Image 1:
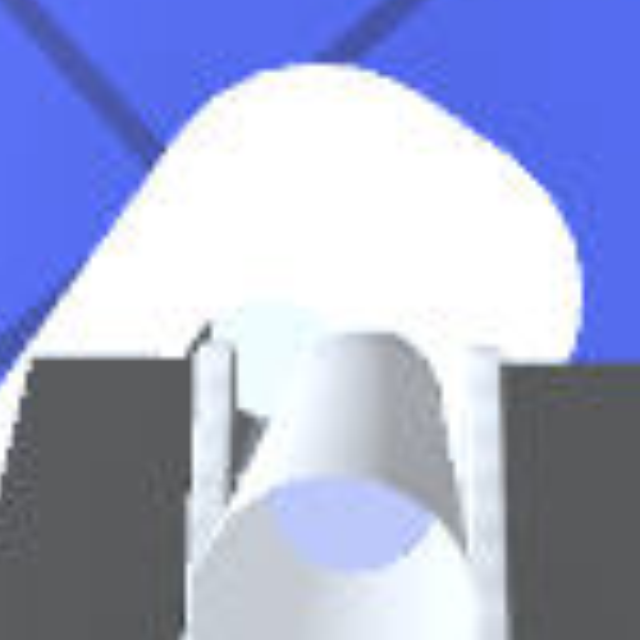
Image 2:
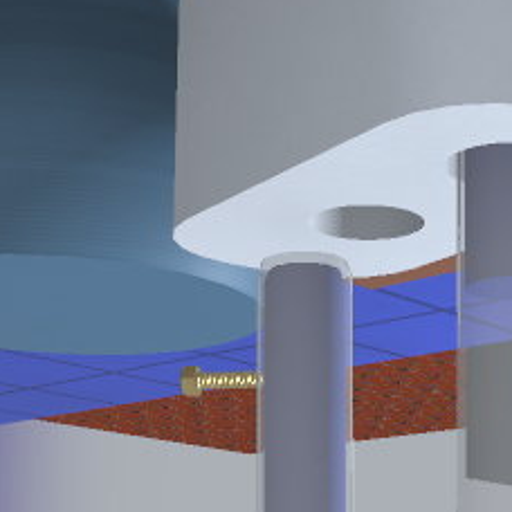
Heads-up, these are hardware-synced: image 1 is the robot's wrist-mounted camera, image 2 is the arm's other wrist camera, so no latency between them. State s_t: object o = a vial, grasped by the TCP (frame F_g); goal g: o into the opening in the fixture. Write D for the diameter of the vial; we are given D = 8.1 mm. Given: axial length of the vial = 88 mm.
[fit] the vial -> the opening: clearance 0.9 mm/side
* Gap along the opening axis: 3.7 mm
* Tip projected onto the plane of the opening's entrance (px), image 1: [366, 396]
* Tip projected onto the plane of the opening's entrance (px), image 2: [305, 220]
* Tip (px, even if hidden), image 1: [366, 401]
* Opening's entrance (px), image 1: [269, 388]
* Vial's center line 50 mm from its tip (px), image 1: [352, 489]
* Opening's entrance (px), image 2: [366, 223]
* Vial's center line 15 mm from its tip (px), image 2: [305, 436]
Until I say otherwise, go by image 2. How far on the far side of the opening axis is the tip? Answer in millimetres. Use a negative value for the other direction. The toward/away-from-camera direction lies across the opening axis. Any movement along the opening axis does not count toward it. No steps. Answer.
-0.5
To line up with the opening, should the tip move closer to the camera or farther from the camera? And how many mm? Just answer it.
Farther, 0.5 mm
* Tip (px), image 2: [304, 263]
